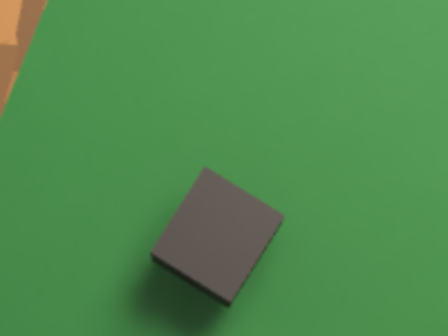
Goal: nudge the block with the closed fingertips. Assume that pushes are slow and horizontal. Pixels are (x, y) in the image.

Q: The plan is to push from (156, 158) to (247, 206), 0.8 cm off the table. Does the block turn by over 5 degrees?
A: Yes.
